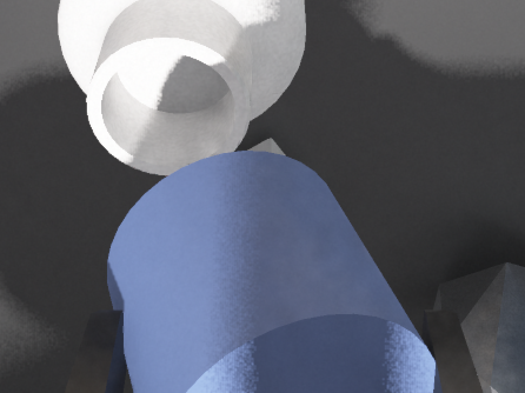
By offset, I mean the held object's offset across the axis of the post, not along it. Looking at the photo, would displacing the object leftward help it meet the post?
Yes

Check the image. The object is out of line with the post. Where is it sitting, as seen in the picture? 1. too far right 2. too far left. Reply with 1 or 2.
1

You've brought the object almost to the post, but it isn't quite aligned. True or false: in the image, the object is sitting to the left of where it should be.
False

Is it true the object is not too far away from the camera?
Yes

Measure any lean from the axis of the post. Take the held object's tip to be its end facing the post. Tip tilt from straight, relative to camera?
4° away from the camera.

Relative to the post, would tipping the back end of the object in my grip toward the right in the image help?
No

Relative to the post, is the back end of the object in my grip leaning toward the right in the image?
Yes

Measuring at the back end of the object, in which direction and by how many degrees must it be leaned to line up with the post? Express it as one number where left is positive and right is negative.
+18°
